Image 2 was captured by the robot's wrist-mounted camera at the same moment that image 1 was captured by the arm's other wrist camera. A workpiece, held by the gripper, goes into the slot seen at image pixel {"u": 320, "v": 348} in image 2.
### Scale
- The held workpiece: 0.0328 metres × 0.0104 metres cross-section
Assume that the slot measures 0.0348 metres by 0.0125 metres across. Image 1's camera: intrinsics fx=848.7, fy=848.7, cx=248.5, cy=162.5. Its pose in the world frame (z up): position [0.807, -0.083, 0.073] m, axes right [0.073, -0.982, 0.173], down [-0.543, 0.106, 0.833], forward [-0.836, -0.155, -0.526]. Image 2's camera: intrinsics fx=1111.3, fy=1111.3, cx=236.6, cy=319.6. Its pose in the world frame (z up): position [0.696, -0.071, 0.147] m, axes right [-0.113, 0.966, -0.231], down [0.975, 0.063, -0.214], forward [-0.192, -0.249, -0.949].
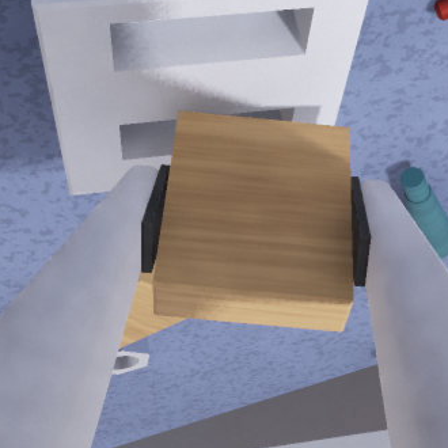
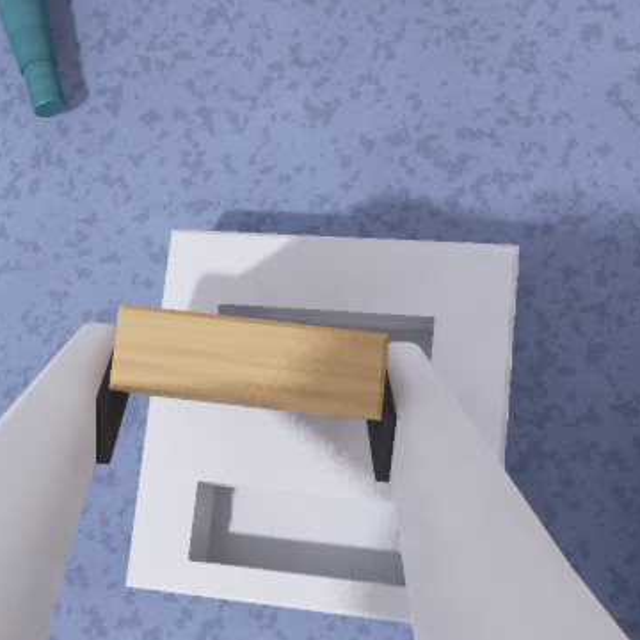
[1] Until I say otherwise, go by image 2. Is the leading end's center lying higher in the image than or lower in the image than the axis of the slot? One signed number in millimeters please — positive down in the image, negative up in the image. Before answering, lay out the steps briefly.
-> Leading end at (248, 373), slot at (320, 348)
Gap along the axis ≈ 5.2 mm
Pushed straight in, it lands at (256, 378)
Its miss has a component of 27.5 px down in the image
Scale that way ≈ 6.21 px/mm
Offset = 27.5 / 6.21 = 4.4 mm
So: +4.4
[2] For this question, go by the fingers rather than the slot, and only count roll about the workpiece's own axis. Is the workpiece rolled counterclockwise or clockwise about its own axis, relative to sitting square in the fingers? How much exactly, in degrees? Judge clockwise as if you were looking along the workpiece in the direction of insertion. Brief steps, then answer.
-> Across its leading end, its midline runs from (147, 361) to (350, 384)
Square in the fingers, that would run from (147, 366) to (350, 379)
So it's rolled about 3° clockwise
So: 3° clockwise
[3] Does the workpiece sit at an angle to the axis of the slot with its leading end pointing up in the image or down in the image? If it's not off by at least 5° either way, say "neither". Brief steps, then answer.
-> Leading end at (248, 373)
30 mm back along its center line: (249, 364)
If it were straight, that would be at (197, 334)
The difference has a component of 31.2 px down in the image
At about 7.64 px/mm, that's 31.2 / 7.64 = 4.1 mm
Its tail end leans asin(4.1 / 30) = 8° that way, so its leading end points up in the image
So: up
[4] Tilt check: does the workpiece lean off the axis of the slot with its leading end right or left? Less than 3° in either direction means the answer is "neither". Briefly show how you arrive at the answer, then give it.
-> Leading end at (248, 373)
30 mm back along its center line: (249, 364)
If it were straight, that would be at (197, 334)
The difference has a component of 50.2 px right
At about 7.56 px/mm, that's 50.2 / 7.56 = 6.6 mm
Its tail end leans asin(6.6 / 30) = 13° that way, so its leading end points left
So: left
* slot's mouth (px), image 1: (207, 134)
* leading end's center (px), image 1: (261, 134)
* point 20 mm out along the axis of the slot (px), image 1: (222, 220)
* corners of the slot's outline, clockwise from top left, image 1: (119, 124), (294, 107), (287, 142), (122, 160)
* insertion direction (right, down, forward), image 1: [-0.17, -0.83, 0.53]
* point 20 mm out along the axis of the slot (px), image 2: (297, 321)
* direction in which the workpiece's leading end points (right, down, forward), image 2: [0.01, 0.08, 1.00]
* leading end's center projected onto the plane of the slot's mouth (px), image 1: (257, 113)
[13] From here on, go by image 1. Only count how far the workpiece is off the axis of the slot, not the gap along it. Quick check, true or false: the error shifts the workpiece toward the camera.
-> True
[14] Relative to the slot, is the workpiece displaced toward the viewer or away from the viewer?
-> Toward the viewer
